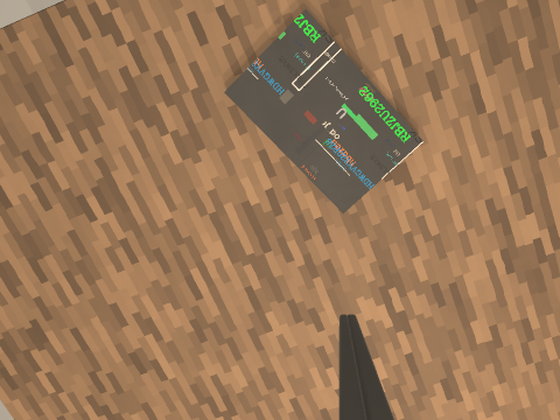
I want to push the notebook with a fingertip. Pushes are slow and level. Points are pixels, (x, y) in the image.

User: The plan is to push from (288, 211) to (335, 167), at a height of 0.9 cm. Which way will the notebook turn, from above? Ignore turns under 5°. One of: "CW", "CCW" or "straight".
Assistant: CCW
